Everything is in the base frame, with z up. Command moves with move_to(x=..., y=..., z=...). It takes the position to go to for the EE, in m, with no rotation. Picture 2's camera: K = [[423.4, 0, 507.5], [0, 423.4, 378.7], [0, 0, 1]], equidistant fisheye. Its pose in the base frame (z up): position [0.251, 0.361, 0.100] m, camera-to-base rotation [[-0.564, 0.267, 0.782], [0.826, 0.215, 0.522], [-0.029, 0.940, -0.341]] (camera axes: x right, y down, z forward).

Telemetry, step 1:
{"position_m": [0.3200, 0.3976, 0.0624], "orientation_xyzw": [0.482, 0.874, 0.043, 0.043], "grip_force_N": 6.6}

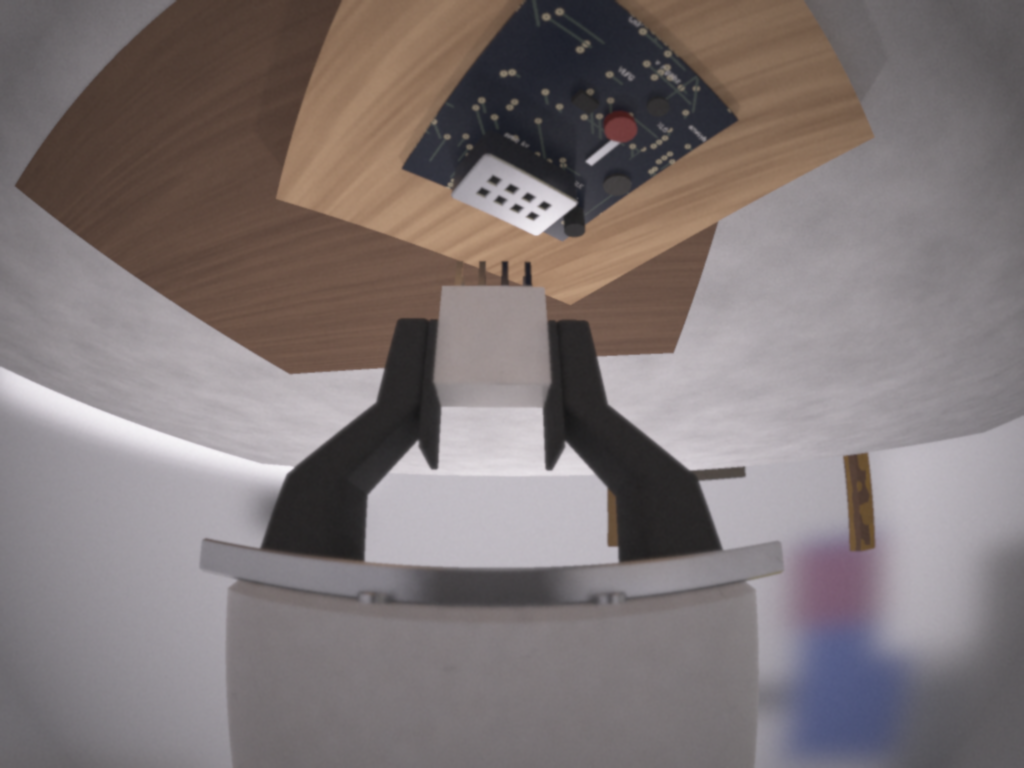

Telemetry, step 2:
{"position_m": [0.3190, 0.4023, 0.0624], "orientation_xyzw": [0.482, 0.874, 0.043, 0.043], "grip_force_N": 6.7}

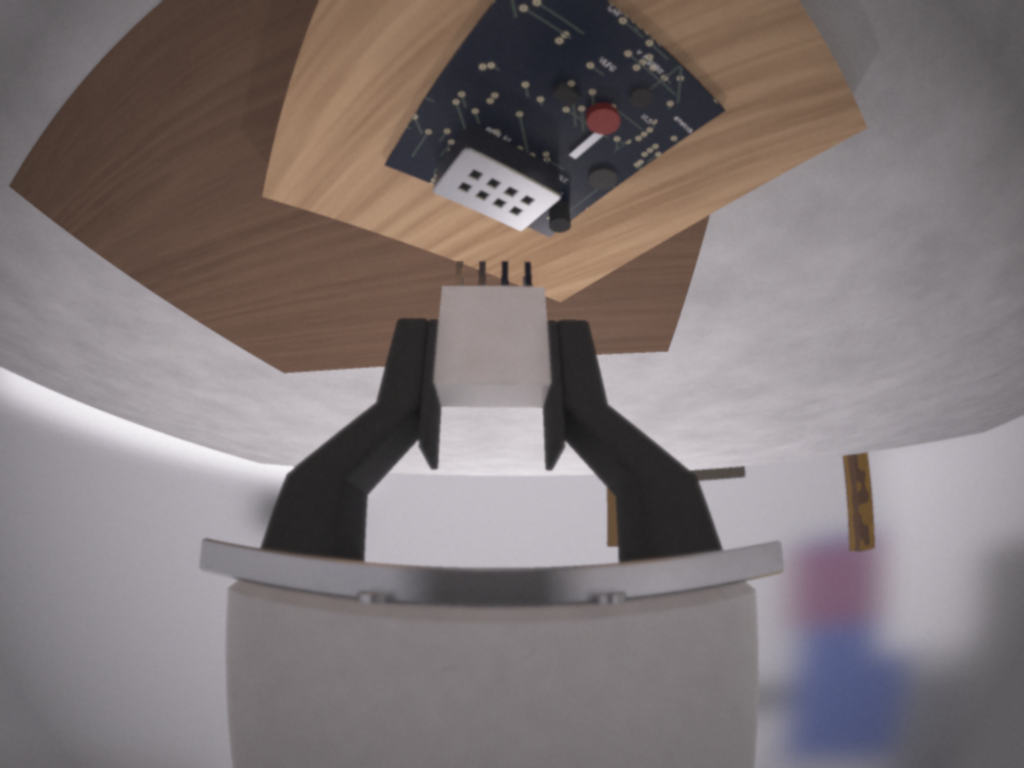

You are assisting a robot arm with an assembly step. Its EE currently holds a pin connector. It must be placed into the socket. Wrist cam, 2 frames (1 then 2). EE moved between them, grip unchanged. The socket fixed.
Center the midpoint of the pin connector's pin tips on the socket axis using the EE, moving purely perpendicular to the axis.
move_to(x=0.3152, y=0.3997, z=0.0624)
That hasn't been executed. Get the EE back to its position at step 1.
move_to(x=0.3200, y=0.3976, z=0.0624)
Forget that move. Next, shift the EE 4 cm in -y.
move_to(x=0.3190, y=0.3623, z=0.0624)
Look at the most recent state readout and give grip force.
6.7 N
